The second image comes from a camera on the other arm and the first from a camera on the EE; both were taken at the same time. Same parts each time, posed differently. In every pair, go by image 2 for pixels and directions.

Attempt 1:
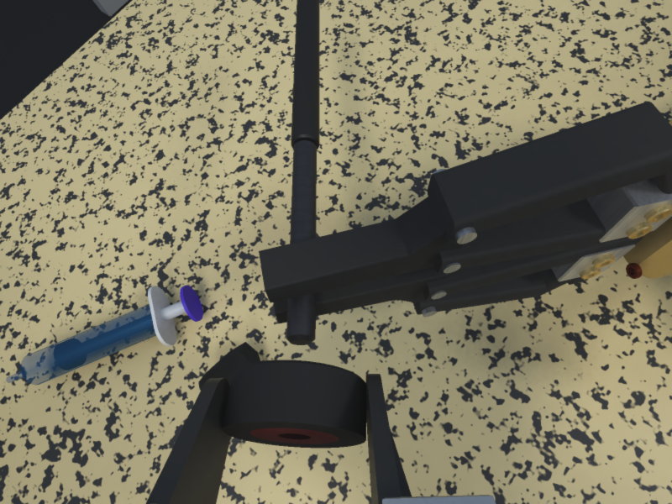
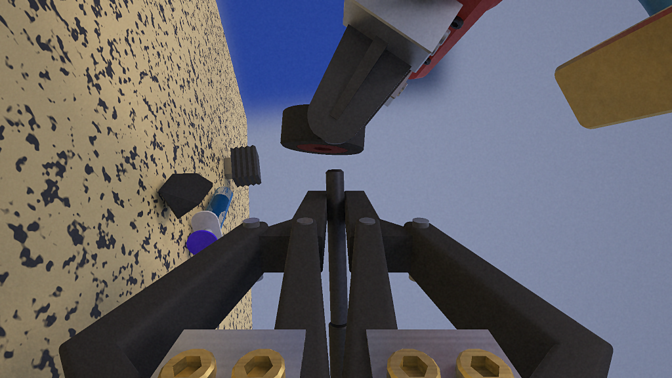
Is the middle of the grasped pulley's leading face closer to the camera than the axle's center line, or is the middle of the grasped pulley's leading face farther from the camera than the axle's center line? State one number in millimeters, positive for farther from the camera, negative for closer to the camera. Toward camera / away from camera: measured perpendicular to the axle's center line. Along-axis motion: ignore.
1
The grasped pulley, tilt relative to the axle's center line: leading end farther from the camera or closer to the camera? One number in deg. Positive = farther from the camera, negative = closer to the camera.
-4
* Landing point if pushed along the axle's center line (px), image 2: x=322, y=169

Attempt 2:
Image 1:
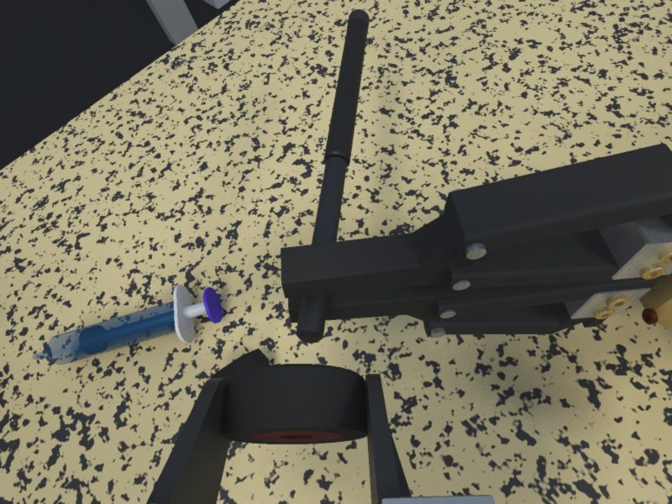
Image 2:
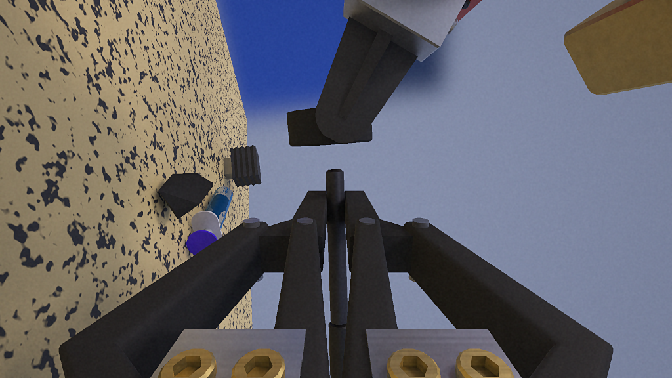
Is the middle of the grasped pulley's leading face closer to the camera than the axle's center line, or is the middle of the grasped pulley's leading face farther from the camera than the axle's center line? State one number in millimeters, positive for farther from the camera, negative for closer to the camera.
1
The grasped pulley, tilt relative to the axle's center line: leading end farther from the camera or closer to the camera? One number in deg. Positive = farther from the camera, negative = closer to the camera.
7
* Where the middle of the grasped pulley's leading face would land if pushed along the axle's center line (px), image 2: x=332, y=169

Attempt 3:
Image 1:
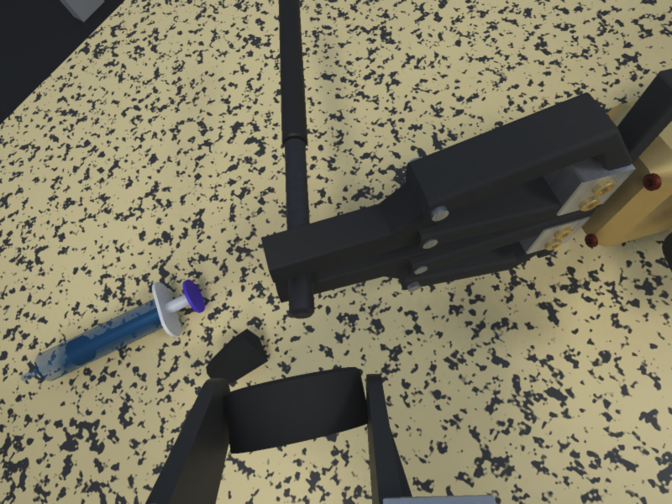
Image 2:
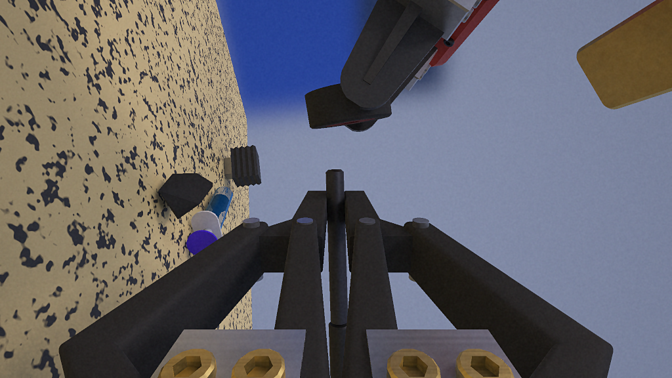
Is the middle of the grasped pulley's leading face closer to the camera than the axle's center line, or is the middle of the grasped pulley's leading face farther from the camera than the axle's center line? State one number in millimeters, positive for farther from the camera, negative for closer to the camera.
2
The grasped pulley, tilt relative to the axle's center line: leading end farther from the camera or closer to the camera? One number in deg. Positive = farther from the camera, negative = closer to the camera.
7
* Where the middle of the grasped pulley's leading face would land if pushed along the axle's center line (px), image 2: x=351, y=169

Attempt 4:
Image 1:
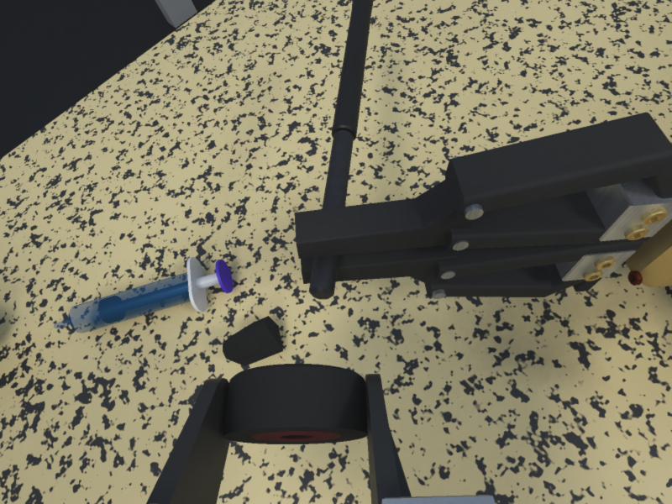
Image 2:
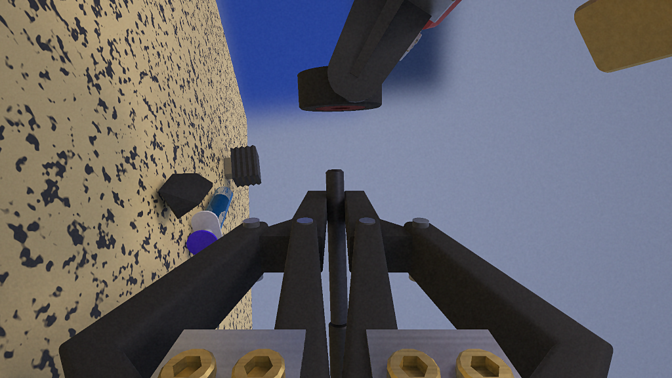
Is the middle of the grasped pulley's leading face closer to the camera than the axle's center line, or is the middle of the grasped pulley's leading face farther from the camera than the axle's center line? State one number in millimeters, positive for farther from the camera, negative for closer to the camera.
2
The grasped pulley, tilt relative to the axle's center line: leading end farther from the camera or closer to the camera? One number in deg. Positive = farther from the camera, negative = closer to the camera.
7
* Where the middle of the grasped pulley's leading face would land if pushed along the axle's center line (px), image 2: x=342, y=169
